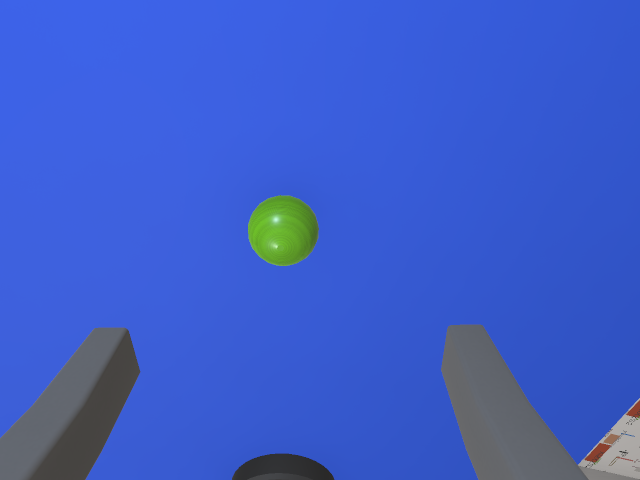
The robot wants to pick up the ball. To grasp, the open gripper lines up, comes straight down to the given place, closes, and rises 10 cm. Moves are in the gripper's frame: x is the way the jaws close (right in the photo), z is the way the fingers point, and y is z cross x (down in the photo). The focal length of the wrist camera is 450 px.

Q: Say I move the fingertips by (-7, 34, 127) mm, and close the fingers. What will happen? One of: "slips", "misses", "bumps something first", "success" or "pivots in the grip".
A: success

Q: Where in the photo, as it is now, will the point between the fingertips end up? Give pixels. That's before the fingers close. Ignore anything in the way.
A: (294, 234)

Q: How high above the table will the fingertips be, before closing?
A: 22 mm
